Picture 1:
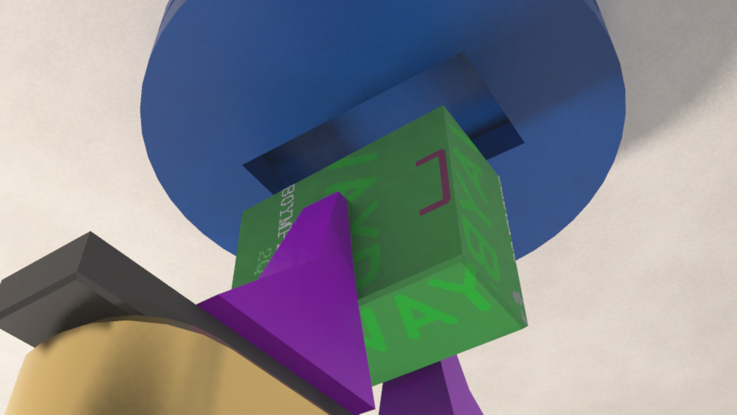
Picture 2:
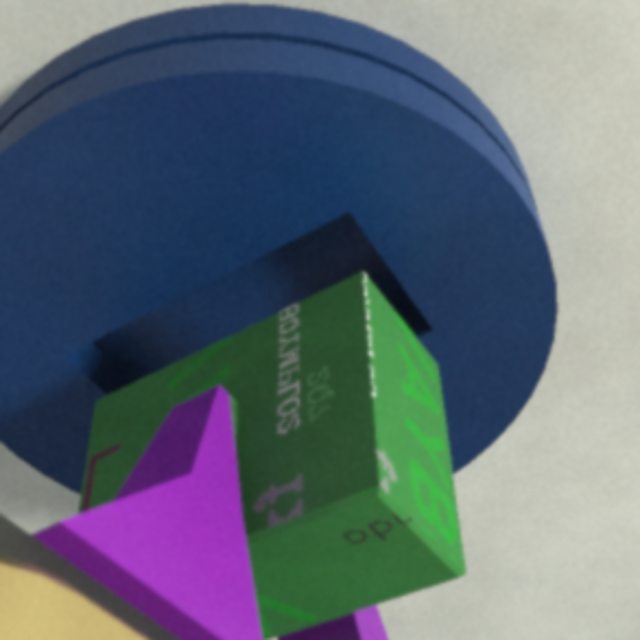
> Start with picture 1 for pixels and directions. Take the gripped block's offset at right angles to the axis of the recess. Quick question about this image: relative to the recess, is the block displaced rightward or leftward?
It's displaced leftward.
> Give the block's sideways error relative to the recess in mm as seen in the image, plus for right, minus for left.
-2.7 mm
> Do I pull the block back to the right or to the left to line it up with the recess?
right
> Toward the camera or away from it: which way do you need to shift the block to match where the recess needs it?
Toward
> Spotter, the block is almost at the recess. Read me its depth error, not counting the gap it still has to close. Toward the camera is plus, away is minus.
-1.5 mm
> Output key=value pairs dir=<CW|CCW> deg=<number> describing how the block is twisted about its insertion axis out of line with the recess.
dir=CCW deg=1.5
